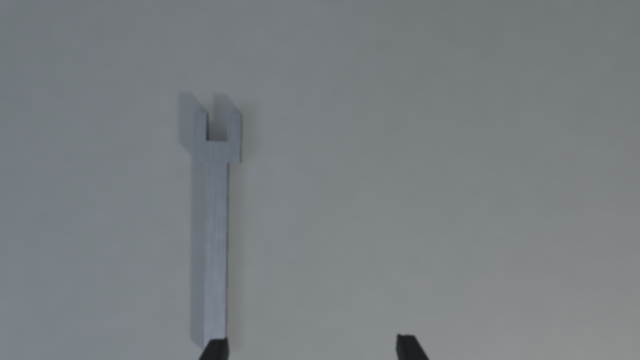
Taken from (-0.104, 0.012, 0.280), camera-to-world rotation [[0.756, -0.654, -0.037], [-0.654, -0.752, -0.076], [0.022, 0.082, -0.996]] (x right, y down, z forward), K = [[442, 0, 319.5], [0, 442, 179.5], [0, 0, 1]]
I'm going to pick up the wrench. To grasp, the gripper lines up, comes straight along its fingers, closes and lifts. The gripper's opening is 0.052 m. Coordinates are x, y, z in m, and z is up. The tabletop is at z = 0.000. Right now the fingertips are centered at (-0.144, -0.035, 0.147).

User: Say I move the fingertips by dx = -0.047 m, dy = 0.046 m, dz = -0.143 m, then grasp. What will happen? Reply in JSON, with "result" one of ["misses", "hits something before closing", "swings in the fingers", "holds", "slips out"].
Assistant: {"result": "holds"}

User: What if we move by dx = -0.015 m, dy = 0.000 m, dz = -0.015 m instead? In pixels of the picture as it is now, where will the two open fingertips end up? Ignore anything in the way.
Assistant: (205, 352) and (355, 348)
